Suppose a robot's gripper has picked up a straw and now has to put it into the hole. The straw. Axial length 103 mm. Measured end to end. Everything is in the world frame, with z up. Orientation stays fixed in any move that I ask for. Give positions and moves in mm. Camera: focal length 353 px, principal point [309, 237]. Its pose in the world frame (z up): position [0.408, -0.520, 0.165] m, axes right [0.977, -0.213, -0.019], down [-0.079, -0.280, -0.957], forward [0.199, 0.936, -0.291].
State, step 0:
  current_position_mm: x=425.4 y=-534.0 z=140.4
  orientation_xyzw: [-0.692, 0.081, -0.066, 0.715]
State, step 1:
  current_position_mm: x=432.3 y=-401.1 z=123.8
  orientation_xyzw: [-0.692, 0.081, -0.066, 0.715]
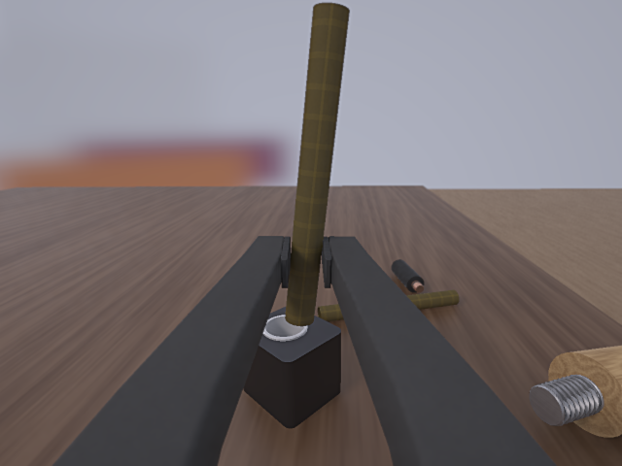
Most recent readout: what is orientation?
[-0.692, 0.081, -0.066, 0.715]
